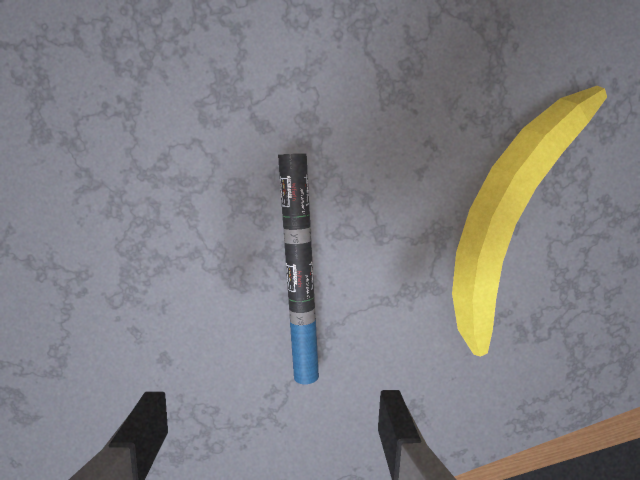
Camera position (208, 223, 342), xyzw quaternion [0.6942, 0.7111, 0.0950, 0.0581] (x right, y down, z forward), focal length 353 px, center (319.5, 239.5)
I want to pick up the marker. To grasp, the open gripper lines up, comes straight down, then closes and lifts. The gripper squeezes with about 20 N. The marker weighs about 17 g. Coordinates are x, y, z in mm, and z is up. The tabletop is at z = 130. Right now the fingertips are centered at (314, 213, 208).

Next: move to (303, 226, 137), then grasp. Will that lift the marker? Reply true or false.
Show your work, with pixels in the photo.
Open fingertips: (230, 318) and (376, 318)
Their height above the table: 7 mm
Way in: clear.
The fingers overlap it by 9 mm from their tips.
Width at the pads: 17 mm
Once gripped, the pads press on it head-on.
Weight: about 17 g
Center of mass: (299, 273), 30 mm horizontally from the middle of where it's gripped
The pads can hold that.
Answer: true
